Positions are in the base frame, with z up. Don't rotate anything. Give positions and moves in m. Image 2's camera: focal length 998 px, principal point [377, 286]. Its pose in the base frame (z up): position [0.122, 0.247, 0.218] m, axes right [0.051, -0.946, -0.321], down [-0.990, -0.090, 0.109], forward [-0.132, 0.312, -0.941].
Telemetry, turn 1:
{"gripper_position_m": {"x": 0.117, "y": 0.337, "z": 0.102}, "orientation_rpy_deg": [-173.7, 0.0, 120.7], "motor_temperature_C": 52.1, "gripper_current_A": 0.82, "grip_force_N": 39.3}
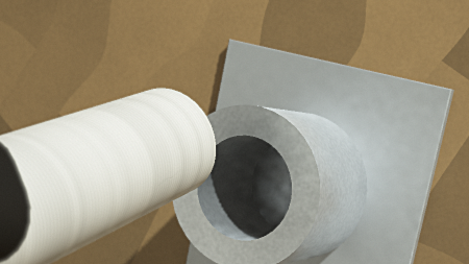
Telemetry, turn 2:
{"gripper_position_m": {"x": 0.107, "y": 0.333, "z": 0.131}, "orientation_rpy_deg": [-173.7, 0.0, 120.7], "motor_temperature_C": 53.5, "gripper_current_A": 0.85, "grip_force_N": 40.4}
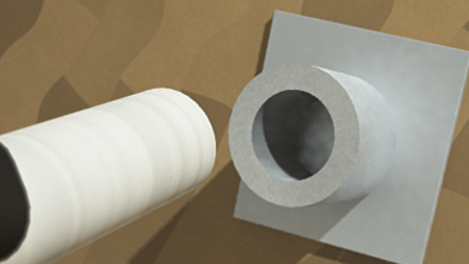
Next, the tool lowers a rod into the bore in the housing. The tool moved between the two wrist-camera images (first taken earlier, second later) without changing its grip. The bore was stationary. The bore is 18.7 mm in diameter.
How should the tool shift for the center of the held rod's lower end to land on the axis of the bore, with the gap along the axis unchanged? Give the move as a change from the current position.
{"x": 0.002, "y": -0.002, "z": 0.000}

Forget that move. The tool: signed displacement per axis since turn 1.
{"x": -0.010, "y": -0.004, "z": 0.029}
